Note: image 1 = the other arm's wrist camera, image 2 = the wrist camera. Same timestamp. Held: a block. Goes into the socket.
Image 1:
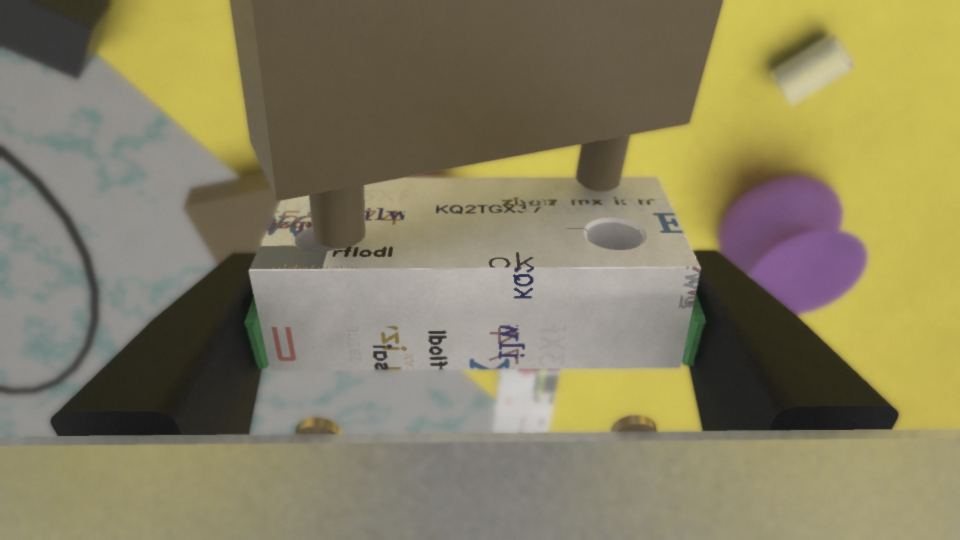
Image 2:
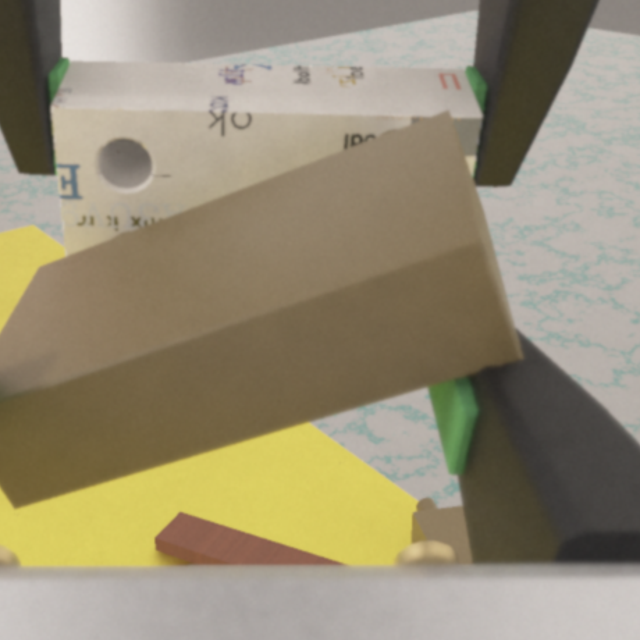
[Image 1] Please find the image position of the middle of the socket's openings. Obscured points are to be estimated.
[469, 234]
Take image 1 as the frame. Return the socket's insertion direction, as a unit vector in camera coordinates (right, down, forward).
[0.00, 0.83, 0.56]
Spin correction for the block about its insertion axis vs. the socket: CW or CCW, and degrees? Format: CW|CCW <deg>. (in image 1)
CW 25
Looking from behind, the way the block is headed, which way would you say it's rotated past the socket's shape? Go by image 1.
Counterclockwise.
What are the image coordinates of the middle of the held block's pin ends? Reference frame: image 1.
[477, 206]
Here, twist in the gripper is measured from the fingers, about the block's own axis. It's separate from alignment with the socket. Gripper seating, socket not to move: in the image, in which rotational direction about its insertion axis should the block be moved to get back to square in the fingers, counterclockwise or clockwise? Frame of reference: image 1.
Clockwise
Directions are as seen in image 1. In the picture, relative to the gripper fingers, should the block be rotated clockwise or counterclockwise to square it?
It should be rotated clockwise.
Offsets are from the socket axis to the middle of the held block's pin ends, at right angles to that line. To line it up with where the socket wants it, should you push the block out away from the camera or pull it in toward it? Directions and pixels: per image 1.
Pull in
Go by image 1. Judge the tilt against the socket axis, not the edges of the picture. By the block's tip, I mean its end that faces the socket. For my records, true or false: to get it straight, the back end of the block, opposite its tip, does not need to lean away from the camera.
False
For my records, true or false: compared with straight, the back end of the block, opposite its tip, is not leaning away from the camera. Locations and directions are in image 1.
True
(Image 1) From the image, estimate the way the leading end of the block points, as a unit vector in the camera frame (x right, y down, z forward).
[-0.07, 0.78, 0.63]
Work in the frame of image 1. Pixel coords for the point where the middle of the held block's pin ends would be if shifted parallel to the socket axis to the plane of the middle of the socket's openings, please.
[477, 218]
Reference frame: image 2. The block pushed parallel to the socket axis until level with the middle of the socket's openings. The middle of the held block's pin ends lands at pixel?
[258, 197]
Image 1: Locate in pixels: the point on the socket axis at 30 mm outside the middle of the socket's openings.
[466, 43]
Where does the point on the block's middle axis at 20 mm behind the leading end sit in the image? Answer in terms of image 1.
[487, 91]
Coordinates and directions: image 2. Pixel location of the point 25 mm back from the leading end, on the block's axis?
[243, 274]
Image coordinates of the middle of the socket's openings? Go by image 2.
[268, 169]
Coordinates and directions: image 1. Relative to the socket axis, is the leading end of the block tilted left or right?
left
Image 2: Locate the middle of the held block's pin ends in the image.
[258, 203]
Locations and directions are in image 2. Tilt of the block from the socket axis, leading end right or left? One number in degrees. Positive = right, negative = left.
4
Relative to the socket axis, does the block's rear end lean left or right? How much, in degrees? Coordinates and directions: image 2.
4 degrees left
